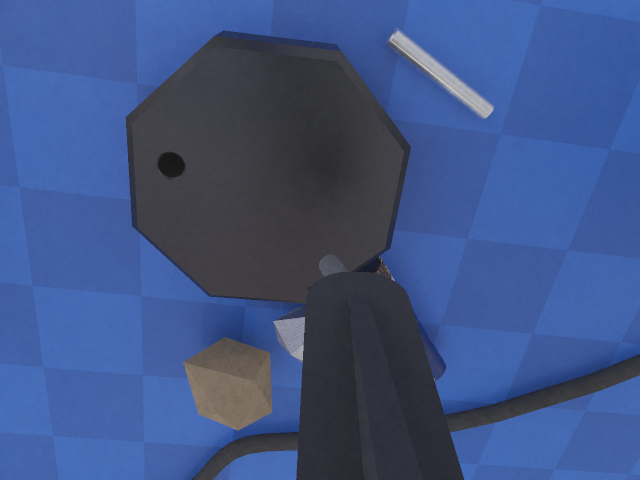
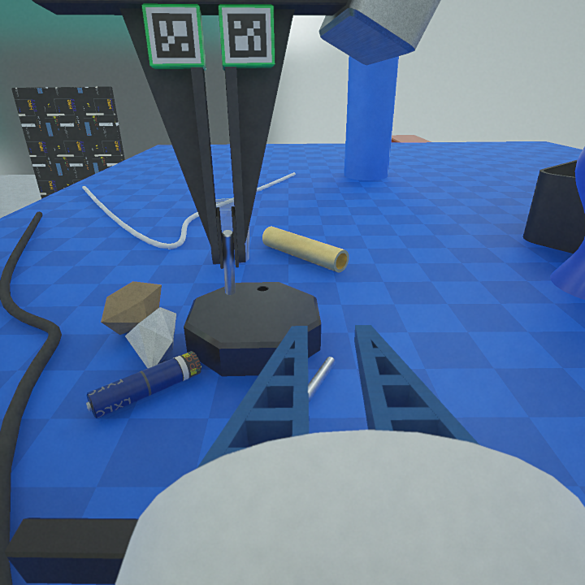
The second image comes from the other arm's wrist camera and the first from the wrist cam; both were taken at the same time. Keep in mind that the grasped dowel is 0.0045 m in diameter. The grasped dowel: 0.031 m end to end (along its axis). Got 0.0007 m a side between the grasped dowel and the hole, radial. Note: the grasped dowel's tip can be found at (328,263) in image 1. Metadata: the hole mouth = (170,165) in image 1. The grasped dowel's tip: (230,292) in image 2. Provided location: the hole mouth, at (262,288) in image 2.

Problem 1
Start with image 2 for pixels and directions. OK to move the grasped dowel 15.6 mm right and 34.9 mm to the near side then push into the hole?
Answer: Not yet. That move goes the wrong way. Tilt the grasped dowel's back end 2° left and 16° to the far side, pivoting on its tip. Shift the grasped dowel 15.6 mm right and 34.9 mm to the far side. Then push it straight in.
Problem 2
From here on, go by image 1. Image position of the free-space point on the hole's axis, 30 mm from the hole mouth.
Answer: (130,222)
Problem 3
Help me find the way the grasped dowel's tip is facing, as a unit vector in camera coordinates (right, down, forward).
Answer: [-0.31, -0.40, 0.86]
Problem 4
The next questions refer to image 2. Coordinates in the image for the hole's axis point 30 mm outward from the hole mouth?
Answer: (260,234)
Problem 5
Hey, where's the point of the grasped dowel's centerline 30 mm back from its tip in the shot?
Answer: (227,234)
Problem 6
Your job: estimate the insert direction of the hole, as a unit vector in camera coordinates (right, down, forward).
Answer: [0.01, 0.89, 0.45]
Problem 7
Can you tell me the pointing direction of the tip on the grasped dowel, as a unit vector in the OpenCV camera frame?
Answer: [-0.06, 0.74, 0.66]
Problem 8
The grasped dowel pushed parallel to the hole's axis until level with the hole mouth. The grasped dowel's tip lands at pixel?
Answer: (232,323)
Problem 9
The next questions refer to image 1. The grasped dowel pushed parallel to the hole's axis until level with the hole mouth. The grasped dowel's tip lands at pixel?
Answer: (324,230)
